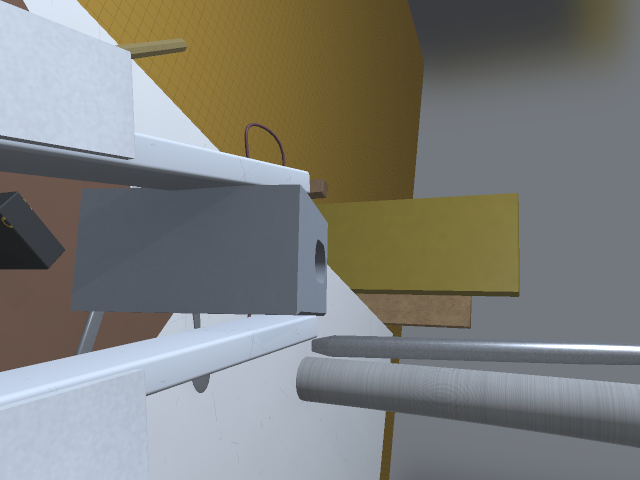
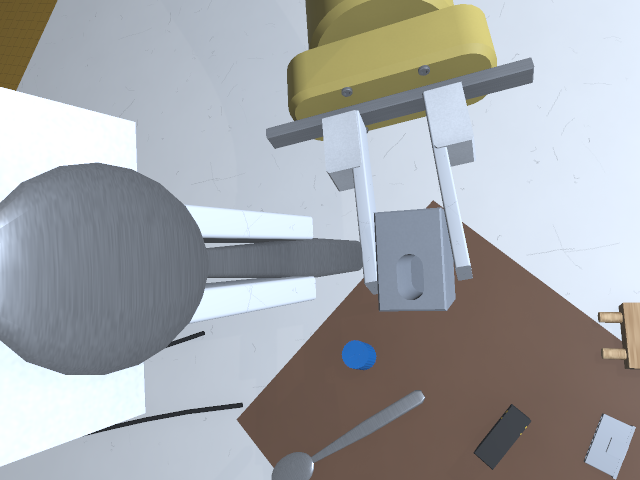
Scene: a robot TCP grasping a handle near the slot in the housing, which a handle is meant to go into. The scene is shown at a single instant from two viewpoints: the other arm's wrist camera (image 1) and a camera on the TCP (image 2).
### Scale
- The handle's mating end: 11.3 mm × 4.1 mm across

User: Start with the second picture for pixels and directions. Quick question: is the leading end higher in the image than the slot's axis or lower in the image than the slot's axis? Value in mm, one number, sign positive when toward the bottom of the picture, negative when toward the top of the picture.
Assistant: -7.8
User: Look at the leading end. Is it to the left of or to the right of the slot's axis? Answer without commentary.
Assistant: left
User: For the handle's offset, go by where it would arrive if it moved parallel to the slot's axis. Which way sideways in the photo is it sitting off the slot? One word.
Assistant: left
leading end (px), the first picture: (313, 345)
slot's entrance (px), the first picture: (320, 262)
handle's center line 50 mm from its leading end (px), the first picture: (559, 351)
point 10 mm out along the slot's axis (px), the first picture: (362, 262)
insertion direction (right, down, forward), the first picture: [-0.99, 0.00, 0.15]
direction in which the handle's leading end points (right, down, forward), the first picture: [-0.99, 0.00, 0.15]
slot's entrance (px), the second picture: (410, 277)
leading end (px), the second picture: (359, 255)
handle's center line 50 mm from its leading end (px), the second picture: (315, 257)
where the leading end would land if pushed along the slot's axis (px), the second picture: (359, 255)
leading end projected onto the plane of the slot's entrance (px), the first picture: (313, 345)
